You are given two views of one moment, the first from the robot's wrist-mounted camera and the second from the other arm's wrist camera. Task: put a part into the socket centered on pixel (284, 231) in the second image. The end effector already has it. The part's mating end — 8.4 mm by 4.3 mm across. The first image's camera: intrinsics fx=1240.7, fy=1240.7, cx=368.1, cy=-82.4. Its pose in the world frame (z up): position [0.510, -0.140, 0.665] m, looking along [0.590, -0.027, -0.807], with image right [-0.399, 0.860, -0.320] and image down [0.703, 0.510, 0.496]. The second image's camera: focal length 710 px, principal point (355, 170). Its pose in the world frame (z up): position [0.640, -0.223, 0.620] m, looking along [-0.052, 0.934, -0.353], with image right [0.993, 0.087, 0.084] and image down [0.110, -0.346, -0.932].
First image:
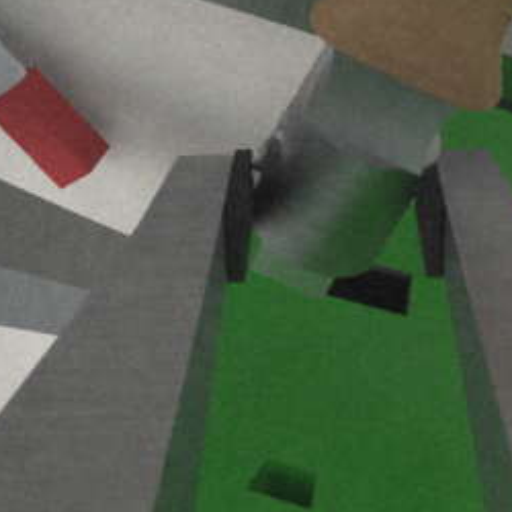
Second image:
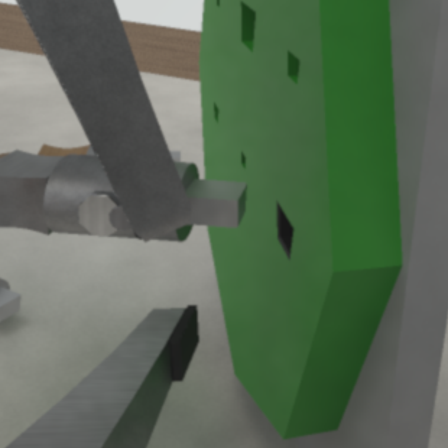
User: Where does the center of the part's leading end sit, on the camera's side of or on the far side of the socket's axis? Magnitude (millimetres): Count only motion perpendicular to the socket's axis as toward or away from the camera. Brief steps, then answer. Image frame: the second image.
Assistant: The second image: tip at (242, 205), socket at (284, 231)
The first image: tip at (290, 270), socket at (371, 284)
Let g be the gap along the axis, d the offset away from the second image's camera, and s the offset downward in the second image
s ≈ -4.3 mm
In the second image it looks 5.7 mm out along the axis: 0.97 g + 0.24 d = 5.7
In the first image it looks -8.7 mm across the axis (right is positive): 0.99 d - 0.13 s = -8.7
Solving: g = 8.2 mm, d = -9.4 mm
Answer: camera's side, 9.4 mm
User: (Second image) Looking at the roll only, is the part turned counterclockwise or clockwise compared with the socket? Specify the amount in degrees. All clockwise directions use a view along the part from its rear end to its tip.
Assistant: counterclockwise, 5 degrees
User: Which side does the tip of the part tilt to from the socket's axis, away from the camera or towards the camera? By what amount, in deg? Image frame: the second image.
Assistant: towards, 19 degrees
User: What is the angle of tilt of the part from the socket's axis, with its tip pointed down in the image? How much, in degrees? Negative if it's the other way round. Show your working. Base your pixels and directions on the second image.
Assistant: Tip at (242, 205)
30 mm back along its center line: (31, 190)
If it were straight, that would be at (9, 220)
The difference has a component of 31.5 px up in the image
At about 7.41 px/mm, that's 31.5 / 7.41 = 4.3 mm
Its rear end leans asin(4.3 / 30) = 8° that way, so its tip points down in the image
Answer: 8
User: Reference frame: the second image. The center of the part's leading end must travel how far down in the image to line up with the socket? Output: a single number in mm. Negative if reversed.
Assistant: 4.3
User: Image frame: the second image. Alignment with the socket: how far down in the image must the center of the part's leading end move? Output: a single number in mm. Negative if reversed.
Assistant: 4.3
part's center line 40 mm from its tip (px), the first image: (427, 11)
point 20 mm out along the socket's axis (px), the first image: (371, 154)
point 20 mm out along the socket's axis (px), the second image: (153, 241)
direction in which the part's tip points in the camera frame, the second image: [1.00, 0.07, 0.01]
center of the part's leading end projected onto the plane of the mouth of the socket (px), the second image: (297, 202)
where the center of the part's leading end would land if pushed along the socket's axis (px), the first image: (293, 322)
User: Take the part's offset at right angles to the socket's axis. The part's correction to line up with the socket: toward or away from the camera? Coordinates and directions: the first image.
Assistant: Away
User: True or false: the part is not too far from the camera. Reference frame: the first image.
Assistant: True
